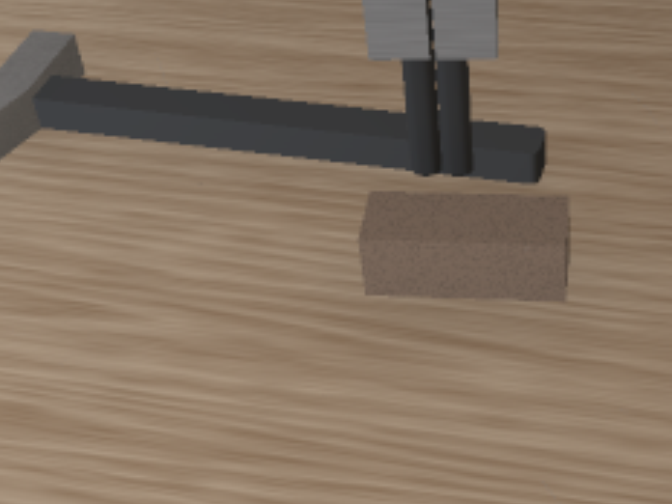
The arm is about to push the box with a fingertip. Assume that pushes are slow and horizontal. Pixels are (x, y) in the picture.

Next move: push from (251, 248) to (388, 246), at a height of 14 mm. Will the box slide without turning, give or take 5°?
Yes.
